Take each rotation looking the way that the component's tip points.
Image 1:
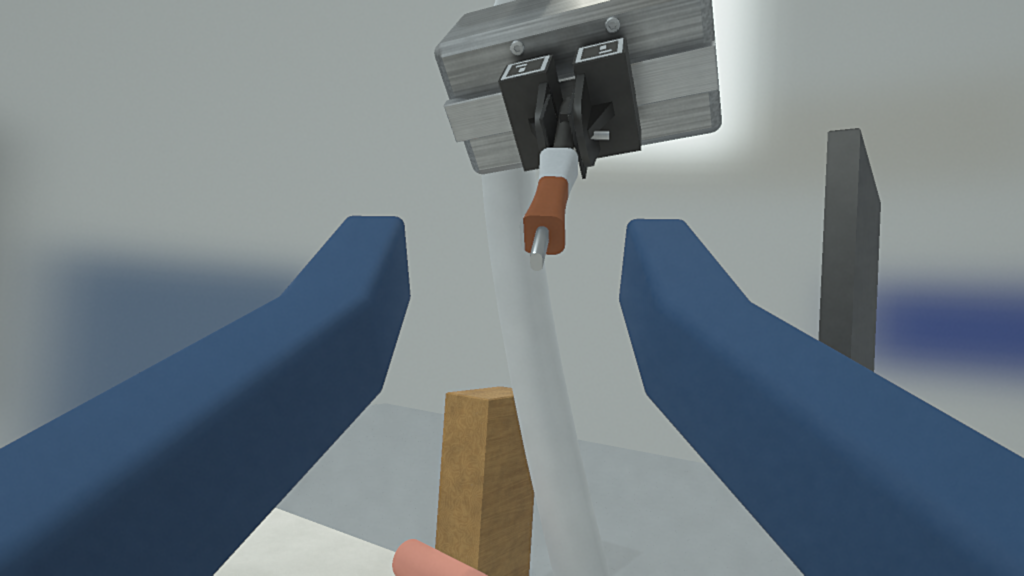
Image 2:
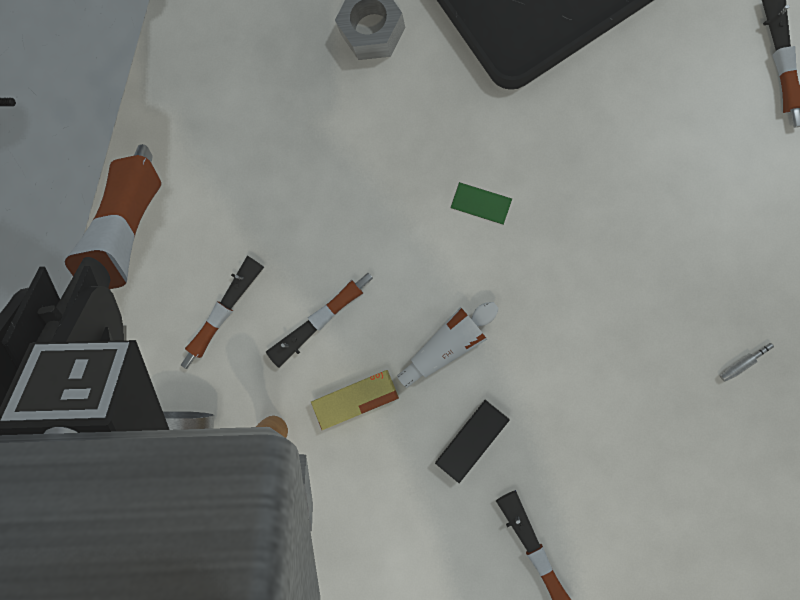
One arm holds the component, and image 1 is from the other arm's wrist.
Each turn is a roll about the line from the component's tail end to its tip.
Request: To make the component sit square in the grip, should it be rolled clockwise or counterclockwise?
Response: Clockwise
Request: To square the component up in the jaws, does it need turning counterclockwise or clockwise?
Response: Clockwise
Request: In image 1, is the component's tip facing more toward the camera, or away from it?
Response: Toward
